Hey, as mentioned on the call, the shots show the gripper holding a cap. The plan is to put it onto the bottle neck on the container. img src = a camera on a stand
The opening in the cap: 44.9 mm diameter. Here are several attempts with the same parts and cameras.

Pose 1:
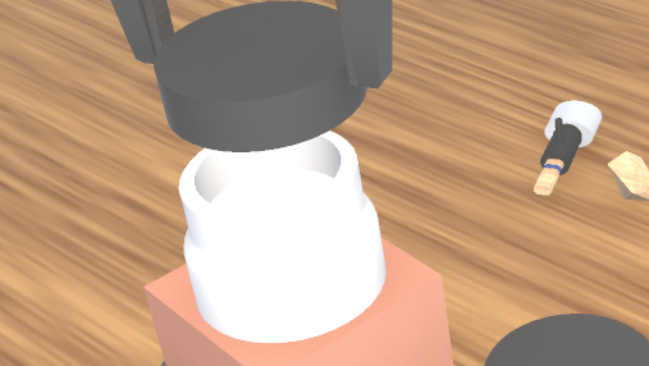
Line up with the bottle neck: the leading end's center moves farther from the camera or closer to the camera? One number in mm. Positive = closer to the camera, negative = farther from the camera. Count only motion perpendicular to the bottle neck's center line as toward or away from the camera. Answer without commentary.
-1

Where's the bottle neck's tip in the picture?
(267, 168)

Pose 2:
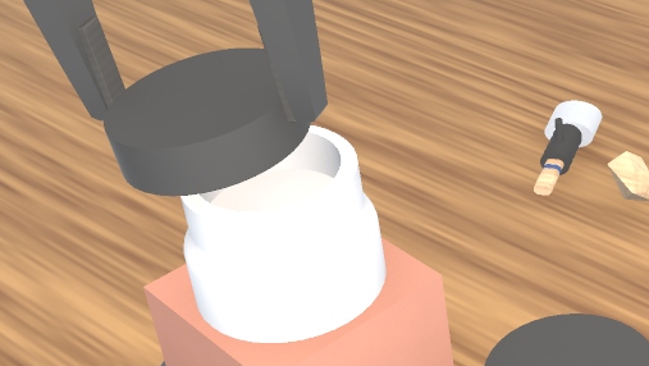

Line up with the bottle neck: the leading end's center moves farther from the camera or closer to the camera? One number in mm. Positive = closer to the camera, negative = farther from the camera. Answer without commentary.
+8

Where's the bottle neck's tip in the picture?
(267, 168)

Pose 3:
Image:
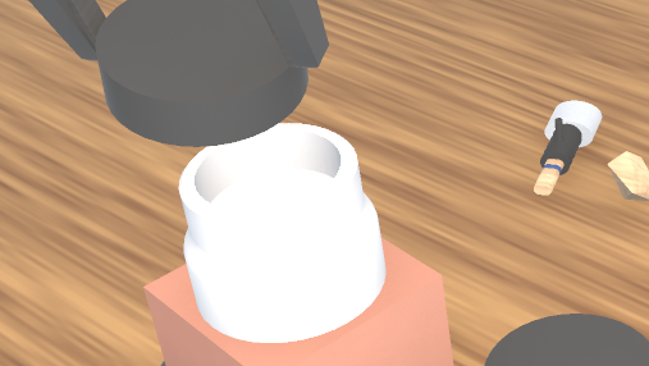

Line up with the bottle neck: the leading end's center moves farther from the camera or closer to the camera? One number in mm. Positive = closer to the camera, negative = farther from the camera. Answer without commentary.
+6

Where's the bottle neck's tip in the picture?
(267, 168)

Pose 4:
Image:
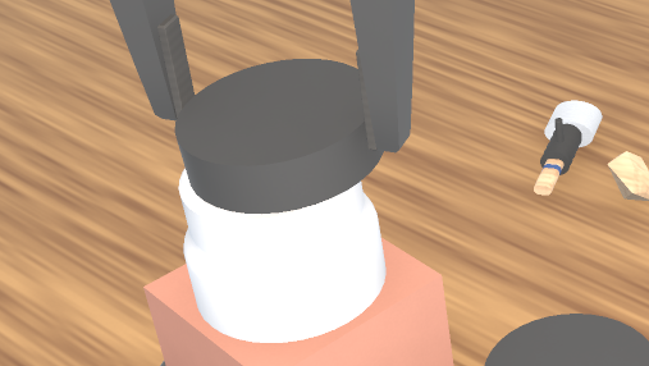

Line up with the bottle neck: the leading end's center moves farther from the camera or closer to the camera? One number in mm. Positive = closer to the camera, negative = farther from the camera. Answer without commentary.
-6

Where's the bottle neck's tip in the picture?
(267, 168)

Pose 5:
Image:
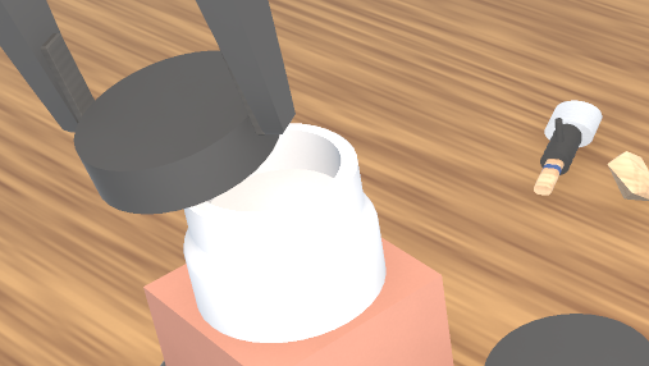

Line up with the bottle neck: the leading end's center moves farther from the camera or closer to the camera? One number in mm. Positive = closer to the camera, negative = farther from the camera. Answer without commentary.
+9

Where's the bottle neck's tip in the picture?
(267, 168)

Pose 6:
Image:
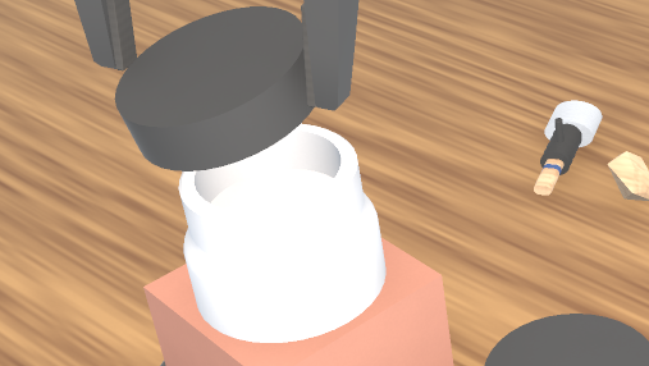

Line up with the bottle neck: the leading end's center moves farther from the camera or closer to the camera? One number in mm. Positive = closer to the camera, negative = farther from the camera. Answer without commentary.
+6

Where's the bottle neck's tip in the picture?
(267, 168)

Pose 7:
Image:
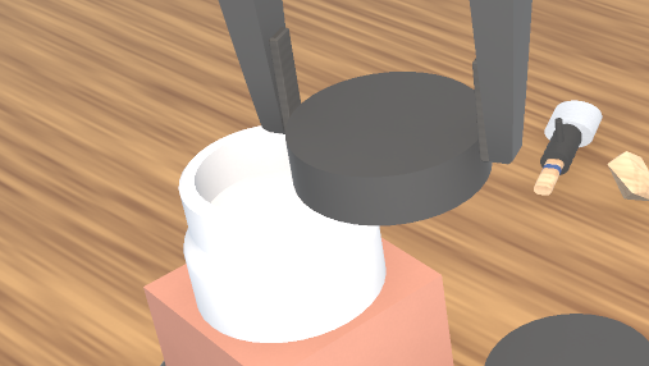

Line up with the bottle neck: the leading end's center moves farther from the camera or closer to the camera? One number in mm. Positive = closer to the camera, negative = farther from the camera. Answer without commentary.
-14

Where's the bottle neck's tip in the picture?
(267, 168)

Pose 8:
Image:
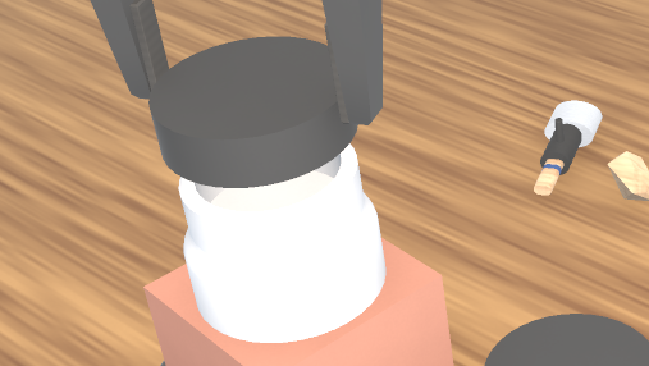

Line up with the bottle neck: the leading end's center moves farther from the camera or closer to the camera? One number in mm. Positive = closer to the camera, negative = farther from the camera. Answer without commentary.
0

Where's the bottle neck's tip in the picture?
(267, 168)
